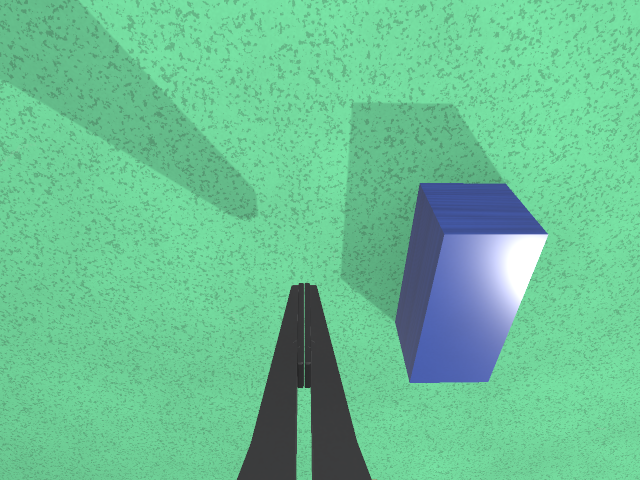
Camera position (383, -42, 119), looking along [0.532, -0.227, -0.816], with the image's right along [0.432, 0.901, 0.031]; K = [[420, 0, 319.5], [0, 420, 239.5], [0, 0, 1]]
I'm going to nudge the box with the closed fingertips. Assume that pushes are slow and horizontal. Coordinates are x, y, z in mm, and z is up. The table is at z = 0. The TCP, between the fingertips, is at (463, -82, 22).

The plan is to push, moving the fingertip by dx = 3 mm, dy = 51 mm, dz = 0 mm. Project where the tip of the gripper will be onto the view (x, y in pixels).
(467, 240)

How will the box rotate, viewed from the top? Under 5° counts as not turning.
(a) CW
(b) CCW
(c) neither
a

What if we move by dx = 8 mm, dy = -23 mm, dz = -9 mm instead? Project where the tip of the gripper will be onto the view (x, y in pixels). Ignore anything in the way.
(256, 313)

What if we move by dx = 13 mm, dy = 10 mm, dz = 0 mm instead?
(350, 310)

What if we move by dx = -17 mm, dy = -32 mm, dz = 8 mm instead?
(179, 311)

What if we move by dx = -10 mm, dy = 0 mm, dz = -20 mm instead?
(290, 234)

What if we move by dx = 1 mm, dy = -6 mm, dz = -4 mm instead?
(290, 294)
